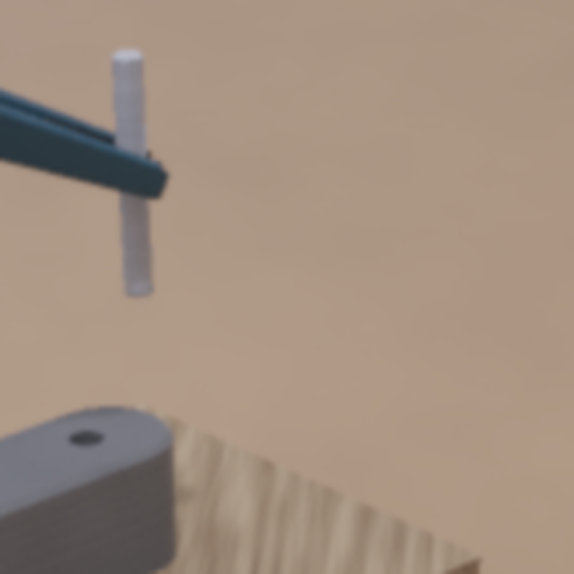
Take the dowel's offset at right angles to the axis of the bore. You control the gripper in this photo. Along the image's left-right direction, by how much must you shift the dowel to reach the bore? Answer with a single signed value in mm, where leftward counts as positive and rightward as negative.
+8.2 mm
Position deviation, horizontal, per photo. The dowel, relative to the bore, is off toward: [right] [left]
Right
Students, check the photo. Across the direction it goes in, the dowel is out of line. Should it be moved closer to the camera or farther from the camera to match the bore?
Closer
